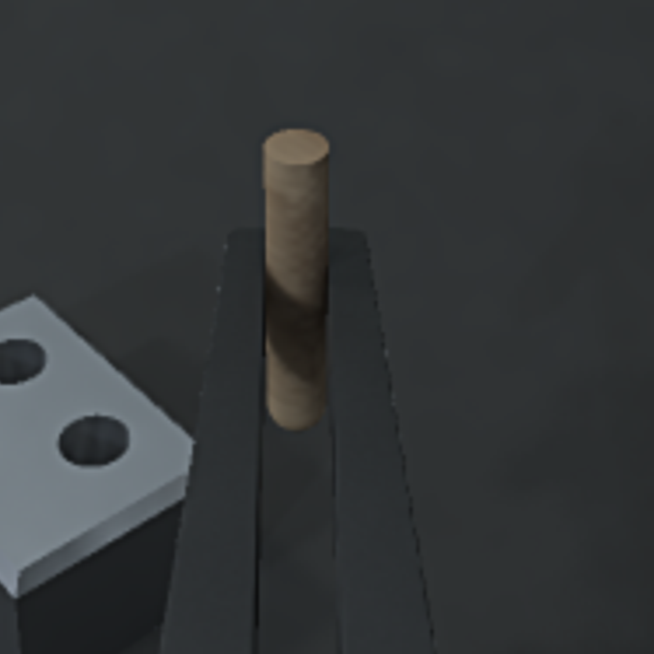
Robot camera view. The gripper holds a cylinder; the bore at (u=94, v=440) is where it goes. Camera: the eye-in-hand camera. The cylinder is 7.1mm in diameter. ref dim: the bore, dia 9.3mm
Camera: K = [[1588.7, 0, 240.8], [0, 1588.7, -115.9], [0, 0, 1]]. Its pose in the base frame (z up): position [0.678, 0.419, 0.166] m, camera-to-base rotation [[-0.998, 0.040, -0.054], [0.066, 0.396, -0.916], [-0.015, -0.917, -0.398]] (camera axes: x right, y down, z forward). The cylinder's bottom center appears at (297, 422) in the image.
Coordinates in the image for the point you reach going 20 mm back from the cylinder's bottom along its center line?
(296, 287)

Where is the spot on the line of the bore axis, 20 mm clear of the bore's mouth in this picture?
(85, 314)

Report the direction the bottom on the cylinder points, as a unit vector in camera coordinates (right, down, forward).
[0.02, 0.92, 0.40]

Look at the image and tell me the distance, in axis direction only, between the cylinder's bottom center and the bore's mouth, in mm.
10.0

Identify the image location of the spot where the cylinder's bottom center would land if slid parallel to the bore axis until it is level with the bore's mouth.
(297, 486)

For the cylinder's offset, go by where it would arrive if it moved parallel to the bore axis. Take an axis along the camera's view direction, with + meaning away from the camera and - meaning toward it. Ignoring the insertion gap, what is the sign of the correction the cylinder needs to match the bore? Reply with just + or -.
+

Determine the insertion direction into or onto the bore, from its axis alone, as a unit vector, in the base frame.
[0.00, 0.00, -1.00]

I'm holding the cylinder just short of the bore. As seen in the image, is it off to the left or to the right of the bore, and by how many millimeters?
To the right, 25.2 mm

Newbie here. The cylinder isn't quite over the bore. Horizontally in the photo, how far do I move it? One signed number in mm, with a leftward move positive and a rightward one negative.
+25.2 mm

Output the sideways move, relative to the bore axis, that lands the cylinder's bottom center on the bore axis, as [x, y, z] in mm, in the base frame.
[25.1, -9.9, 0.0]

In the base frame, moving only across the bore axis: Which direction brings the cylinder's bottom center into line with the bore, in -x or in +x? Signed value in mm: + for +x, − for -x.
25.1

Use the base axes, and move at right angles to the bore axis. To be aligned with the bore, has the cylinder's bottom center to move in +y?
No
